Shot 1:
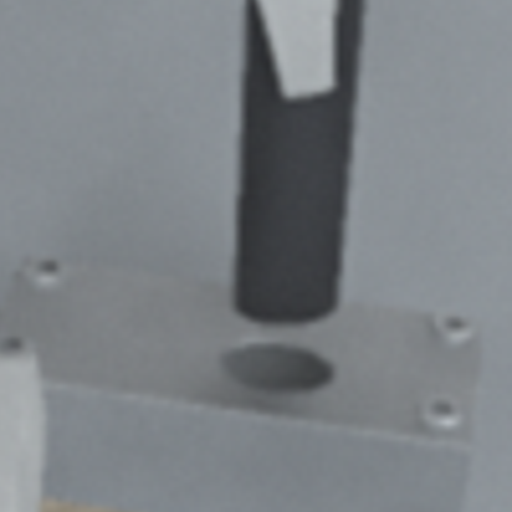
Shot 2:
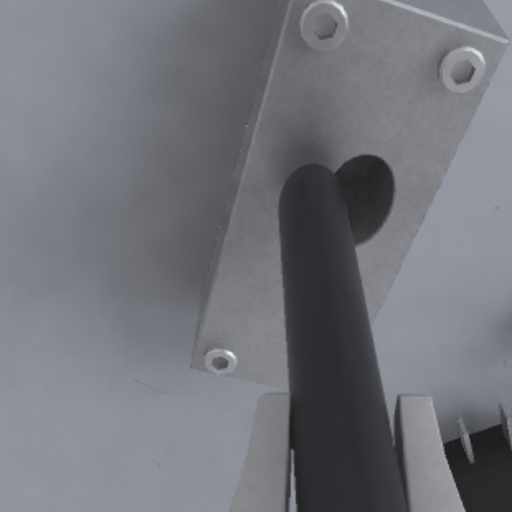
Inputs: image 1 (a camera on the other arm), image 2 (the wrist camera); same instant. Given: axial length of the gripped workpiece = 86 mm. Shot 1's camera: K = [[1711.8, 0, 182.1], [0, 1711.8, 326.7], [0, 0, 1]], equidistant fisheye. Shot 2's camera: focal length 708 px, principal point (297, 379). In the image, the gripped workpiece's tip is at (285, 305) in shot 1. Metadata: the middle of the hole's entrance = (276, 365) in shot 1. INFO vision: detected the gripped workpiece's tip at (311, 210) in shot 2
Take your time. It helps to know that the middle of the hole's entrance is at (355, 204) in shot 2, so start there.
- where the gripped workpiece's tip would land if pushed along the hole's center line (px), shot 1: (283, 335)
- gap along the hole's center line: 5.8 mm
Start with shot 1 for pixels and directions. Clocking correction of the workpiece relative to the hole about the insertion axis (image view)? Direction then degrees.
CW 17.9 deg
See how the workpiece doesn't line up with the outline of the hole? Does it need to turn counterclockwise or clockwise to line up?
clockwise
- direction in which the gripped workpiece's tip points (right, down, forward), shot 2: [-0.05, -0.69, 0.72]
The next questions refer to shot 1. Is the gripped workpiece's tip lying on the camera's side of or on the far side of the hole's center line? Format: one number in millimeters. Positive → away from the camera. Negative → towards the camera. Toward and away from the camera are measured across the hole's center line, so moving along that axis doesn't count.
+7.9
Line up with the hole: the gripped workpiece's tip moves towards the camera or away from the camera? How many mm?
7.9 mm towards
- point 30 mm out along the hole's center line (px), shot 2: (369, 310)
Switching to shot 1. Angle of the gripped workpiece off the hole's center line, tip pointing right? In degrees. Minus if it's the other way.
+0.2
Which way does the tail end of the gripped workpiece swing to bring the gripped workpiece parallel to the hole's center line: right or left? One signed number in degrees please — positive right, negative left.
+0.2
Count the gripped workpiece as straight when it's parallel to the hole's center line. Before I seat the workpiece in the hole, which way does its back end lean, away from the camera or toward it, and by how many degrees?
Toward the camera, by 2.9 degrees.
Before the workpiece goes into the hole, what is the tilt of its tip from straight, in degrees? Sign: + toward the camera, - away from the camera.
-2.9°
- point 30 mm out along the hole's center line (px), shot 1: (288, 201)
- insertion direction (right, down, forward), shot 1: [-0.02, 0.80, 0.60]
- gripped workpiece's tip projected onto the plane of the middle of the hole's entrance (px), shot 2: (311, 192)
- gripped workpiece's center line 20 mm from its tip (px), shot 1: (292, 201)
